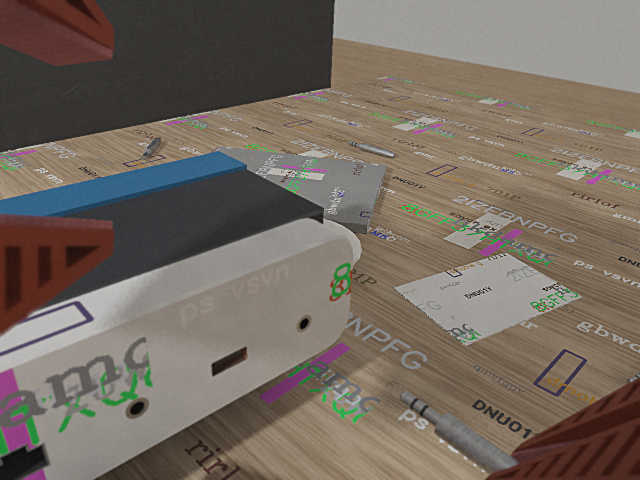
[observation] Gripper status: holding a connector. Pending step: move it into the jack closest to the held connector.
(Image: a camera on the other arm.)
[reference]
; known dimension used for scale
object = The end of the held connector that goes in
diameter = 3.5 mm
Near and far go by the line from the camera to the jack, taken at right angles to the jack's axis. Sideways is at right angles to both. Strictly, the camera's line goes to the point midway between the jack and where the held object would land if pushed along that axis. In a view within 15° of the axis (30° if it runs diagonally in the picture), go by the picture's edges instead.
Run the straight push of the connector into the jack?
Yes. It's lined up and straight, so slide it straight in.
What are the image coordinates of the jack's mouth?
[304, 323]
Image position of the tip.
[402, 395]
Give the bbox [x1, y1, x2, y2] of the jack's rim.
[299, 318, 308, 329]
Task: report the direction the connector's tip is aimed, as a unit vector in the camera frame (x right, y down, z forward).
[-0.68, -0.38, 0.63]
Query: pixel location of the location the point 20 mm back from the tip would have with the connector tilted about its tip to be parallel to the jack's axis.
[460, 437]
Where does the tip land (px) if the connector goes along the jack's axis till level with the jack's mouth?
[304, 324]
